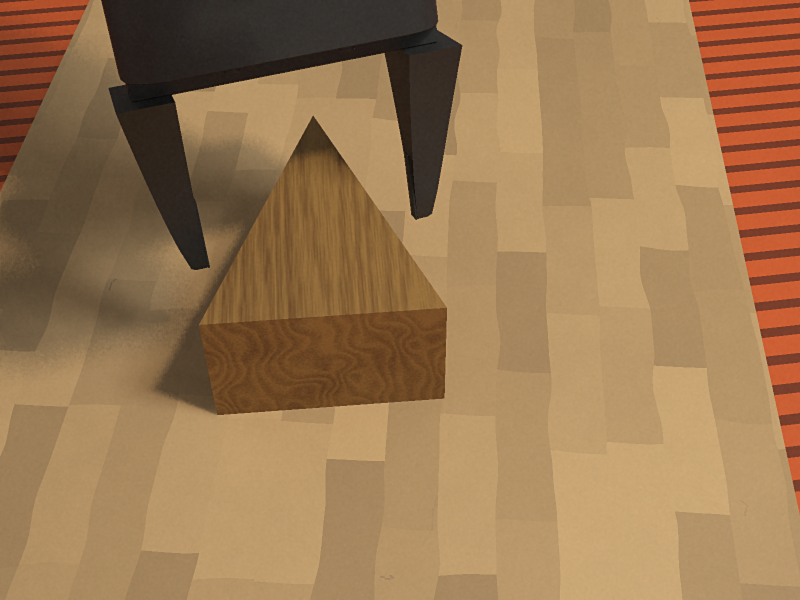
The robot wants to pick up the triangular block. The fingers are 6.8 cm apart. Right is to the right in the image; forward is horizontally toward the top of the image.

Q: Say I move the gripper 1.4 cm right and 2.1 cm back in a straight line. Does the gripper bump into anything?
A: Yes.
